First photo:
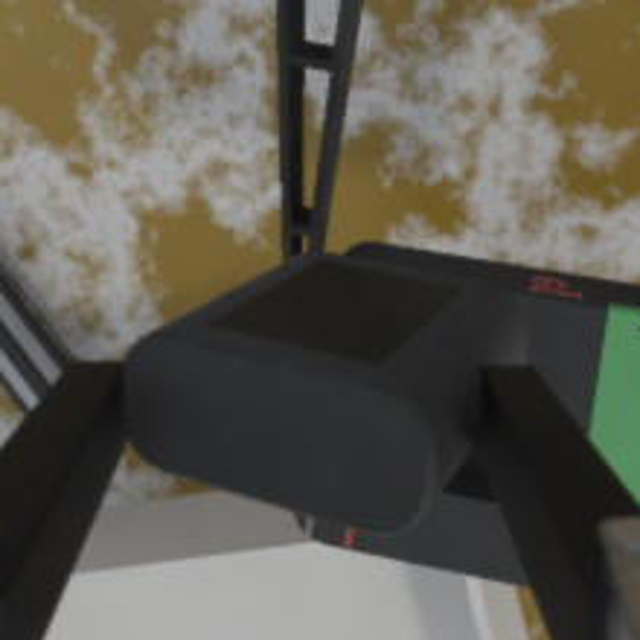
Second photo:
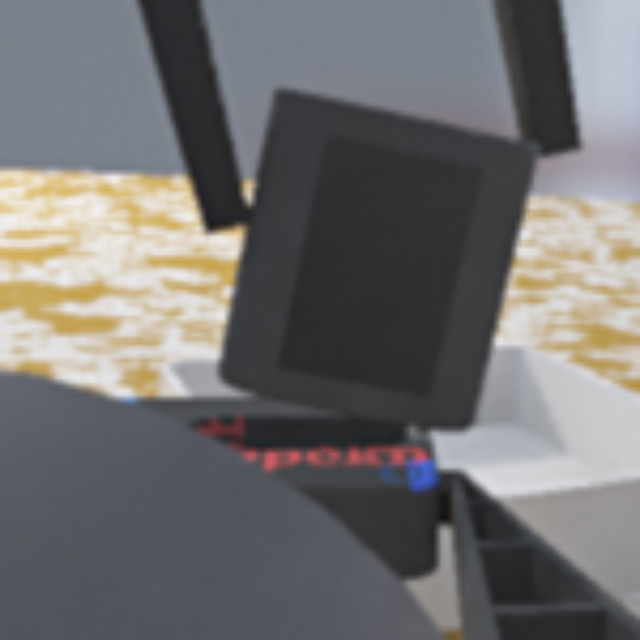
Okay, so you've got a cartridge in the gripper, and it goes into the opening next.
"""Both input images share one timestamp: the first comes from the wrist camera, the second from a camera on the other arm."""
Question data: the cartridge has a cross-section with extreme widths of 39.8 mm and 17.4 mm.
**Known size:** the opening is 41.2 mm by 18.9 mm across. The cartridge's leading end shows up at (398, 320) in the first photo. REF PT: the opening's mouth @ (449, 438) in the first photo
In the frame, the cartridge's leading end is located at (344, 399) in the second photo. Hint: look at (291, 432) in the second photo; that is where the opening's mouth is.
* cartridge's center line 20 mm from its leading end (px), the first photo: (346, 363)
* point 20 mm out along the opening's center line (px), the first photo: (440, 495)
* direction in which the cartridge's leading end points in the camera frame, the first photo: [0.39, -0.09, 0.92]
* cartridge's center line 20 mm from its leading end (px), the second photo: (373, 272)
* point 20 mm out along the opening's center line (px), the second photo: (288, 321)
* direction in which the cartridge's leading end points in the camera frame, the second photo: [-0.22, 0.97, 0.14]
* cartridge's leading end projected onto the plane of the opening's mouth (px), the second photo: (346, 478)
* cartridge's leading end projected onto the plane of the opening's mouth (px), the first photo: (407, 297)
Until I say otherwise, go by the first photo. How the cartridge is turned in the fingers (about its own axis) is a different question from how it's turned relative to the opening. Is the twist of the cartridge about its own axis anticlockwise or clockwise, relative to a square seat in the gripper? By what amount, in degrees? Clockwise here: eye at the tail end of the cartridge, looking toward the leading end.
3 degrees clockwise
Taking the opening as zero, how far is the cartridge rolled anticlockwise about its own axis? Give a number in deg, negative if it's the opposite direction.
2
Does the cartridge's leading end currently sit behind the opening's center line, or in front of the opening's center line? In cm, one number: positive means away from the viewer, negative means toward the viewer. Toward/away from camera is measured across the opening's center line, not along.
-2.09
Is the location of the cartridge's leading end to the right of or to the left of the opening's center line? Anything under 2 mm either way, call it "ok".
left
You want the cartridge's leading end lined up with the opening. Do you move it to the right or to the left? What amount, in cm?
1.24 cm right
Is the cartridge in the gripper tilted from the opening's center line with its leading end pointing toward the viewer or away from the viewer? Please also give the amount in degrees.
3 degrees toward
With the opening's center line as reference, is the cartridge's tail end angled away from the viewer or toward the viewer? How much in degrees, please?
3 degrees away
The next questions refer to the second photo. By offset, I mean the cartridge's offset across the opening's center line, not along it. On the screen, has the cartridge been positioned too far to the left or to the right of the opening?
It has been positioned too far to the right.
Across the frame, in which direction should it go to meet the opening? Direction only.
left
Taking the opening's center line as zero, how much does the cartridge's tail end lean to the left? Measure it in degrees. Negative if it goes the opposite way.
-13
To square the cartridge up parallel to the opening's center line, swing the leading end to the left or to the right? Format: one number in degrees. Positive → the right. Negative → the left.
13
